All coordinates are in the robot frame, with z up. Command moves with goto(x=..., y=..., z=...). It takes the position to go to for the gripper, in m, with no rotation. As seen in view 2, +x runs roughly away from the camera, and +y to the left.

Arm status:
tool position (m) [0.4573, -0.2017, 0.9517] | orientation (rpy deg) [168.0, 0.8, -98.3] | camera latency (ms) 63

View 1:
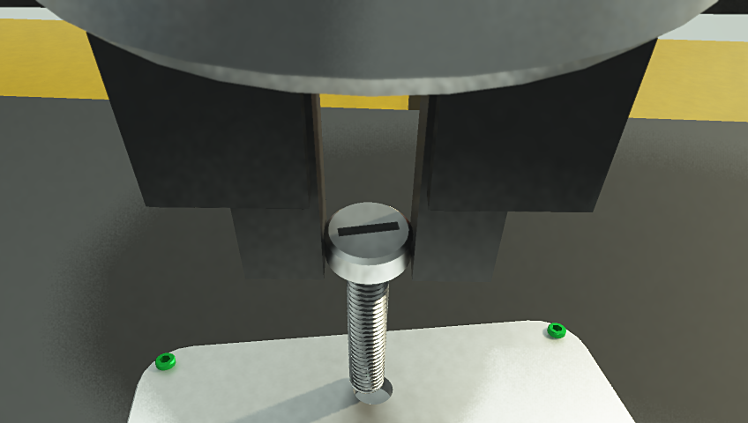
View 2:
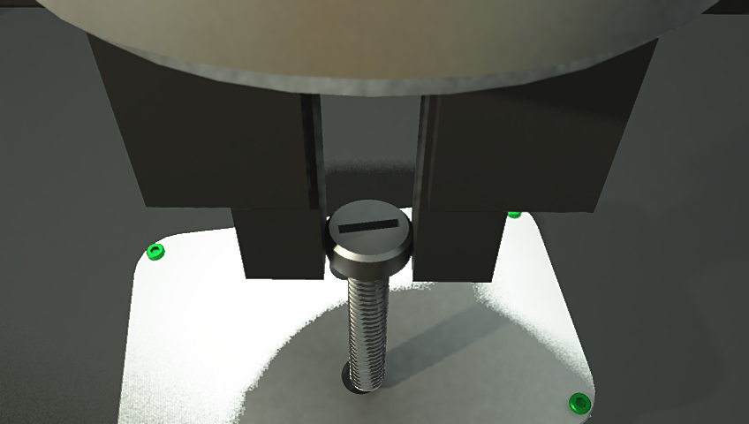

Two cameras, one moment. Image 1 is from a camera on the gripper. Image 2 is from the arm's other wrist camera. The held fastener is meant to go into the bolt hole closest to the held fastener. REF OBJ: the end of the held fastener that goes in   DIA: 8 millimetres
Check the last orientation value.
[168.0, 0.8, -98.3]
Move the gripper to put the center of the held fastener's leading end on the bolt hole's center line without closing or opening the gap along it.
goto(x=0.4586, y=-0.2004, z=0.9517)
